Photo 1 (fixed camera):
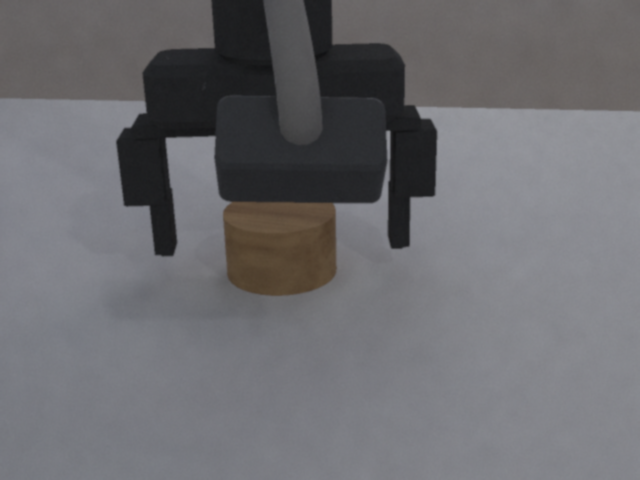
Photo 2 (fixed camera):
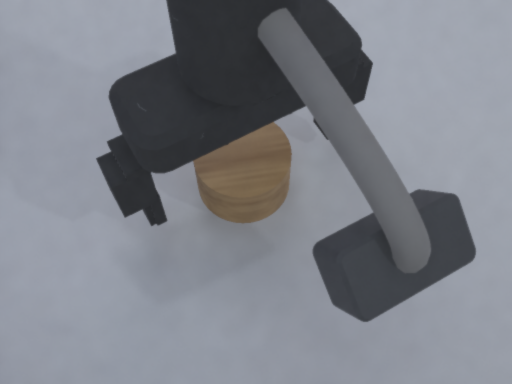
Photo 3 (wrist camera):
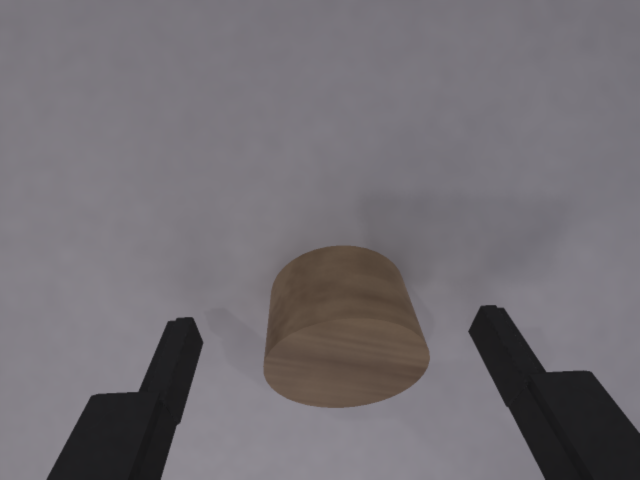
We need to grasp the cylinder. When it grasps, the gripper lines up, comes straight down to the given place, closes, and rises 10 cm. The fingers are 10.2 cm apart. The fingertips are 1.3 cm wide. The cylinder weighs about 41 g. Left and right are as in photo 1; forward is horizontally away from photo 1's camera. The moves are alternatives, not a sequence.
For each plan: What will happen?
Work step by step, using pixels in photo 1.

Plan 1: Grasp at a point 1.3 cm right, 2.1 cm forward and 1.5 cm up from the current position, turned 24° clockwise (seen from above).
Open fingertips: (217, 188) and (407, 213)
Their height above the table: 2.8 cm
Way in: clear.
The fingers overlap it by 0.3 cm from their tips.
They only catch its edge, so the first finger pushes it aside.
Answer: A finger catches its edge, and pushes it aside.

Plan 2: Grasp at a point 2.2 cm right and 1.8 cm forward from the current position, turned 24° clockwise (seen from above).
Open fingertips: (237, 216) and (427, 244)
Their height above the table: 1.3 cm
Way in: clear.
The fingers overlap it by 1.8 cm from their tips.
They meet a corner or a slope.
That's too steep for friction to hold.
Answer: It slips out as the fingers close.
